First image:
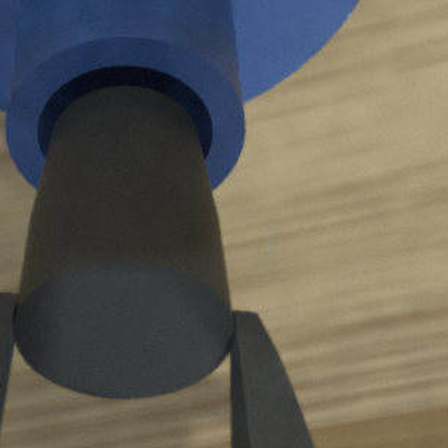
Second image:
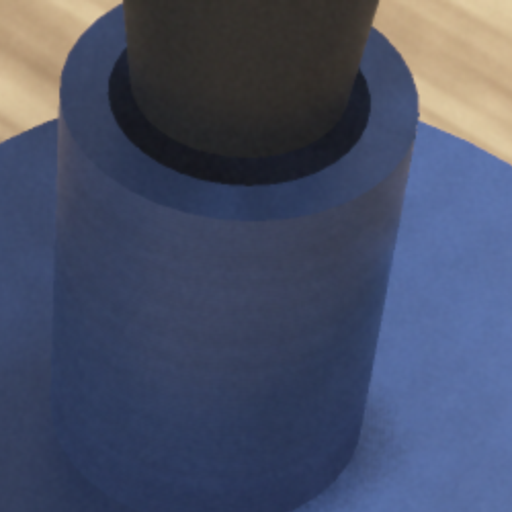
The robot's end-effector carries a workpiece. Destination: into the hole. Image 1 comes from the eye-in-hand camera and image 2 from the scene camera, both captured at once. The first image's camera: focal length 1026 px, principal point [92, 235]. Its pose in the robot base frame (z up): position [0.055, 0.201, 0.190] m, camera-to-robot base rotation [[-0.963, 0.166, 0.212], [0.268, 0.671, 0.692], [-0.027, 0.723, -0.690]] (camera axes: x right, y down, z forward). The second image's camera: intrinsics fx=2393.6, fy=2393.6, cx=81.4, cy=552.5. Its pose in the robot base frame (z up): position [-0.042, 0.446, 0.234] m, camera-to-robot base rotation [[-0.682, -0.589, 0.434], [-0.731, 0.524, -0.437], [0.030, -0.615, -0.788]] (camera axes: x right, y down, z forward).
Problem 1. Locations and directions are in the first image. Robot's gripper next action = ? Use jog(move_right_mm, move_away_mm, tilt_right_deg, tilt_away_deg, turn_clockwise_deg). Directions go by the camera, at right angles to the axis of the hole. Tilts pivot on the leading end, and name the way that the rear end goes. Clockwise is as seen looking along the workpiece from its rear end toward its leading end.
jog(0.0, -0.1, 0, 0, 0)
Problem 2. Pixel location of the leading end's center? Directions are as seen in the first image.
[124, 144]
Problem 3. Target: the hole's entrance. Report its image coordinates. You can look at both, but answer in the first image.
[124, 136]
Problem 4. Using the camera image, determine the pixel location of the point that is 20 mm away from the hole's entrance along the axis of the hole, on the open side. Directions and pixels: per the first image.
[124, 228]
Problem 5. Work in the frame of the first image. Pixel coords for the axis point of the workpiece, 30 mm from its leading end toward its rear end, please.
[123, 292]
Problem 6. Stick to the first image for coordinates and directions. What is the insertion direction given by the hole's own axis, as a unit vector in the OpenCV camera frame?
[0.03, -0.72, 0.69]
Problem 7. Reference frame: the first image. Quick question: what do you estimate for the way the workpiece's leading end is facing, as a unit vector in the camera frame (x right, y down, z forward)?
[0.03, -0.72, 0.69]
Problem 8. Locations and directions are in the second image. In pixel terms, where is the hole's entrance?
[239, 94]
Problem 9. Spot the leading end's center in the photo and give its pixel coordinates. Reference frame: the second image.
[239, 82]
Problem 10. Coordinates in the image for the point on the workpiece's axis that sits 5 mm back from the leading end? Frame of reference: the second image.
[243, 43]
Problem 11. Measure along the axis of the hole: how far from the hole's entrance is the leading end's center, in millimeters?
1.7 mm
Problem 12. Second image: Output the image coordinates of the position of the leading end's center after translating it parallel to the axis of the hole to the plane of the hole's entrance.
[238, 94]
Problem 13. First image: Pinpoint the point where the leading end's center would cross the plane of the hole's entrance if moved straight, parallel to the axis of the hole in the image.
[124, 136]
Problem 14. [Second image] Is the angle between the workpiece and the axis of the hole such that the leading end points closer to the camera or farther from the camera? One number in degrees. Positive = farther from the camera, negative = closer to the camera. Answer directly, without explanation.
0.1
